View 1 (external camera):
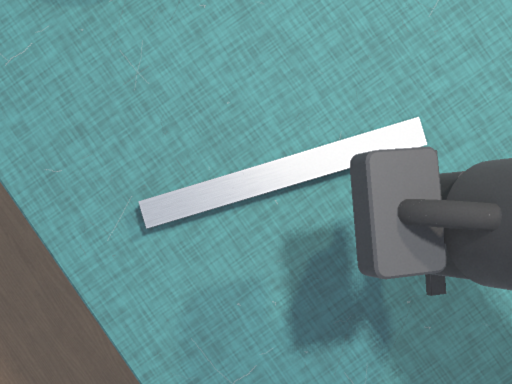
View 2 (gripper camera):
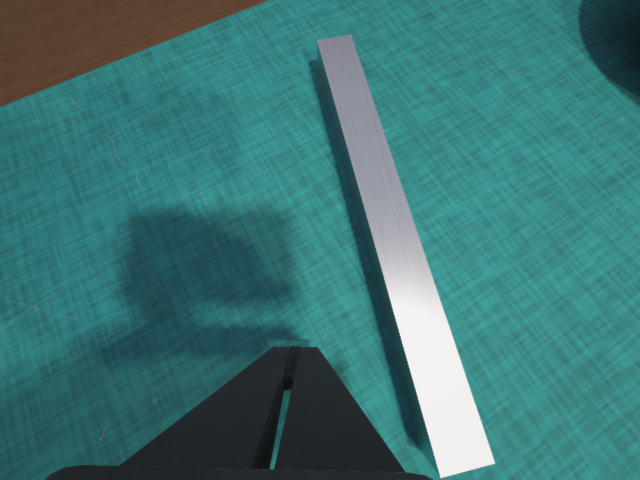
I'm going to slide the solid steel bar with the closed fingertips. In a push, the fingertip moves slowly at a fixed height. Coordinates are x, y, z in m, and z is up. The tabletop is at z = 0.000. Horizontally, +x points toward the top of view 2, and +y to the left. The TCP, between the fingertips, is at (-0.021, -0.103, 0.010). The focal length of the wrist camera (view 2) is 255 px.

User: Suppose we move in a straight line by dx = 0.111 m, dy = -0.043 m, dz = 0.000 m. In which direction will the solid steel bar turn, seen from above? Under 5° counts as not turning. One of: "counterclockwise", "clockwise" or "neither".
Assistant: clockwise

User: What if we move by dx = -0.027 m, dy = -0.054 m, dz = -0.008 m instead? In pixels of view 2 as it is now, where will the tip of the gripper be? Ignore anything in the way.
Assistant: (420, 415)
